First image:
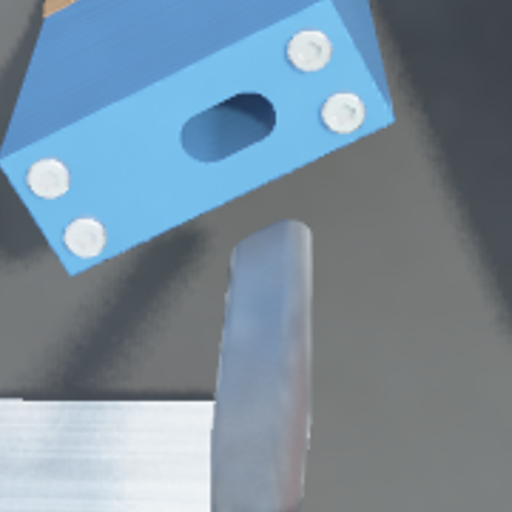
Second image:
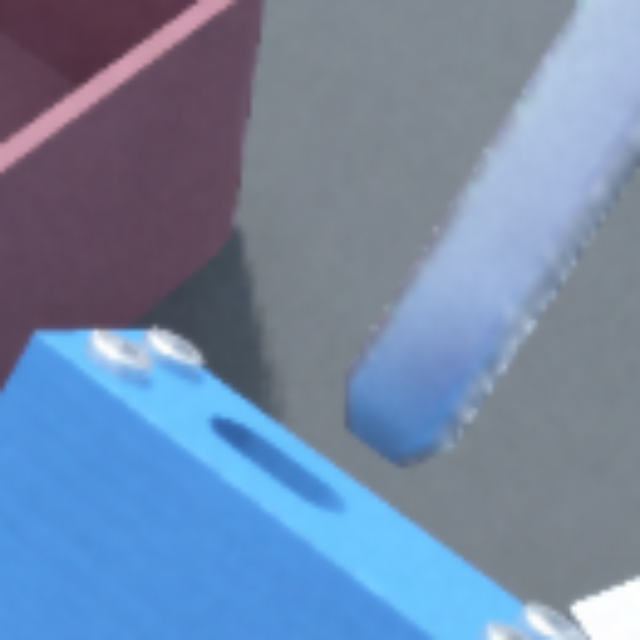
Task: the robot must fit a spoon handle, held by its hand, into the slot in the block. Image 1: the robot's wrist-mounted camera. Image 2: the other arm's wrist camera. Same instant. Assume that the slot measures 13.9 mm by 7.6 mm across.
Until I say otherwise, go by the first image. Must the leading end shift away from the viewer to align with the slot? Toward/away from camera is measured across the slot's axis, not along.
No

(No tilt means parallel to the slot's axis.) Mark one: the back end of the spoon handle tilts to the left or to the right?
left

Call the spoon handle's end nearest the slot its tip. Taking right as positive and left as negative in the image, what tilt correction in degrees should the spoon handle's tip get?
-3°

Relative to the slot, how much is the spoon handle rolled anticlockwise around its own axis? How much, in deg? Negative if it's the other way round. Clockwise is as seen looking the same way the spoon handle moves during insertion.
0

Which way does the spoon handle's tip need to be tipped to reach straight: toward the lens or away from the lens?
Toward the lens, by 2°.

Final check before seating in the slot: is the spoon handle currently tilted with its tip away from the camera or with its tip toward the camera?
It is tilted with its tip 2° away from the camera.
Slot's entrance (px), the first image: (228, 127)
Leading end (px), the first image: (272, 236)
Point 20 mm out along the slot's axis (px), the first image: (227, 190)
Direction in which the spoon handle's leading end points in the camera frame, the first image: [0.04, -0.32, 0.95]
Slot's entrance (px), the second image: (277, 463)
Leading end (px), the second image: (376, 444)
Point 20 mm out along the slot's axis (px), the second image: (401, 261)
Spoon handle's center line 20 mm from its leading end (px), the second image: (494, 261)
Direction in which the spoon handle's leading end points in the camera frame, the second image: [-0.47, 0.83, 0.30]
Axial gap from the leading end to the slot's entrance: 1.9 mm
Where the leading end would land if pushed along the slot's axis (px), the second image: (365, 461)
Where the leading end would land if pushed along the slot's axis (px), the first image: (272, 229)
